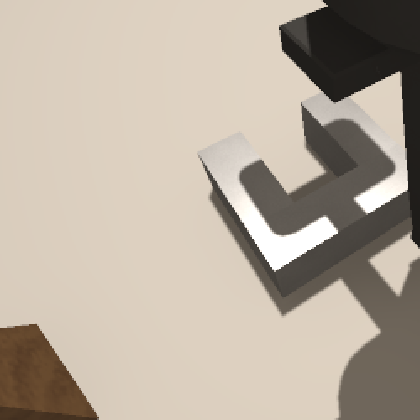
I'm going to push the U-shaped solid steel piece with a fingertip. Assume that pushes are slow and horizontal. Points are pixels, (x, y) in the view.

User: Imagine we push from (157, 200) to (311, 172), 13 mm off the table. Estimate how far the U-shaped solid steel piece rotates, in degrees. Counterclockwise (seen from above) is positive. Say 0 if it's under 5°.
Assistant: -13
